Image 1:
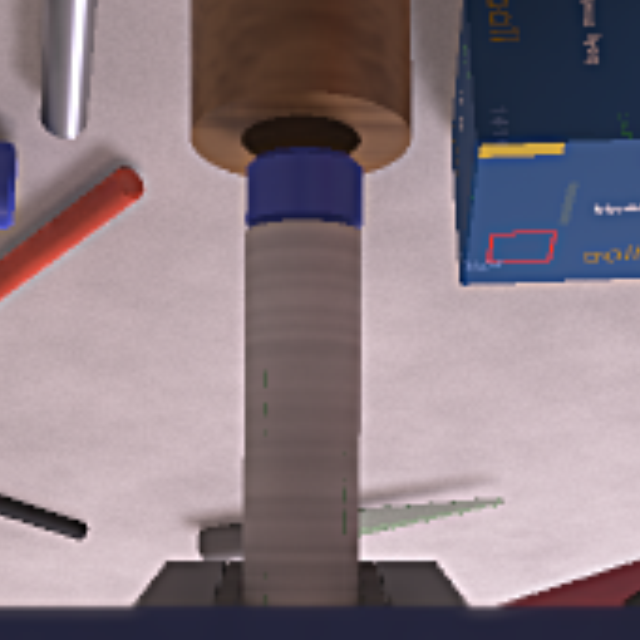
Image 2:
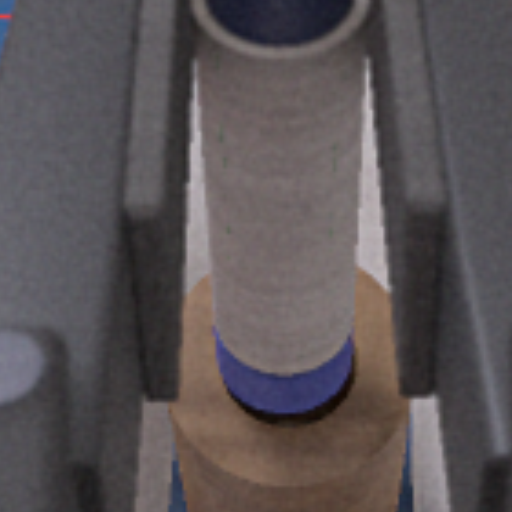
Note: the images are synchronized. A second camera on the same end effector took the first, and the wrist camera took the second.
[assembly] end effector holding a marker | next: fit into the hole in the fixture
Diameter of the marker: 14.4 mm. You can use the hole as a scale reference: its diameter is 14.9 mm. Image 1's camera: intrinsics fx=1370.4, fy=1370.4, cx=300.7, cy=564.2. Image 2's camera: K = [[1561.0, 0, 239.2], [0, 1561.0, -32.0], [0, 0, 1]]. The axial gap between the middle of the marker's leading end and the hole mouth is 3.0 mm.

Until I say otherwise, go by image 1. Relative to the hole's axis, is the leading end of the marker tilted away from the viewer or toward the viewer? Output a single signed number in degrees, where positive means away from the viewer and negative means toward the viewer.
-7

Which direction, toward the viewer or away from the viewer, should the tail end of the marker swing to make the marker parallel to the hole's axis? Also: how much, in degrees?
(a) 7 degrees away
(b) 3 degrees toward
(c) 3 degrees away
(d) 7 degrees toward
d

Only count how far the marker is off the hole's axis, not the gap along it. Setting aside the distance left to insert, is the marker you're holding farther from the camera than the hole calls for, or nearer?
Nearer

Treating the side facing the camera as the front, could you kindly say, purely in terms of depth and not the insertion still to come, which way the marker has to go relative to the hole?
Toward the back
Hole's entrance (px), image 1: (300, 140)
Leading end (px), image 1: (304, 161)
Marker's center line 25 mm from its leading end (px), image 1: (302, 365)
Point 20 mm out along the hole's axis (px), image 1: (300, 298)
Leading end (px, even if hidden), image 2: (284, 355)
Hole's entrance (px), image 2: (288, 360)
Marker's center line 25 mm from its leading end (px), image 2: (282, 219)
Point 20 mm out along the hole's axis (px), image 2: (286, 278)
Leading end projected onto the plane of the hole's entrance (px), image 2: (284, 367)
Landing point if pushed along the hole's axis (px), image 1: (304, 138)

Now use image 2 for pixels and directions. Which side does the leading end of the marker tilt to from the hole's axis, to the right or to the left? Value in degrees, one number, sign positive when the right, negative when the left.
-1

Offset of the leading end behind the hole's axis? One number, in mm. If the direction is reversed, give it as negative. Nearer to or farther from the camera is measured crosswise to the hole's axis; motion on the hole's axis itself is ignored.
-1

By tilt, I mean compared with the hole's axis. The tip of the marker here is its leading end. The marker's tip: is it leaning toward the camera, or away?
toward

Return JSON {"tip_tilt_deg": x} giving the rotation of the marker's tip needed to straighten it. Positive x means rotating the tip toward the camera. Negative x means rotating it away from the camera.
{"tip_tilt_deg": -7}
